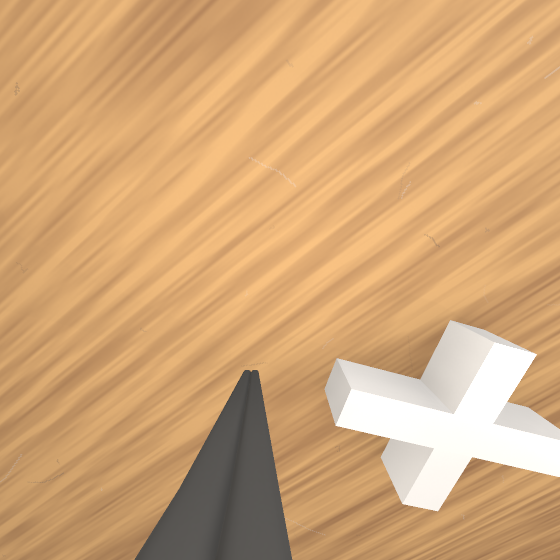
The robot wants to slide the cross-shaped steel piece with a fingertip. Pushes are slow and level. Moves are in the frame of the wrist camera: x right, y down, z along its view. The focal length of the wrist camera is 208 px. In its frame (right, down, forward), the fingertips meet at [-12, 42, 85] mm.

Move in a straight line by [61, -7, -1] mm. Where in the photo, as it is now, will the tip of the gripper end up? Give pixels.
[402, 366]

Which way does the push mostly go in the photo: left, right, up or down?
right

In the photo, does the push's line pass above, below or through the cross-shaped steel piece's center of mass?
Above it

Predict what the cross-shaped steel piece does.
It slides, and turns clockwise by about 15° (seen from above).
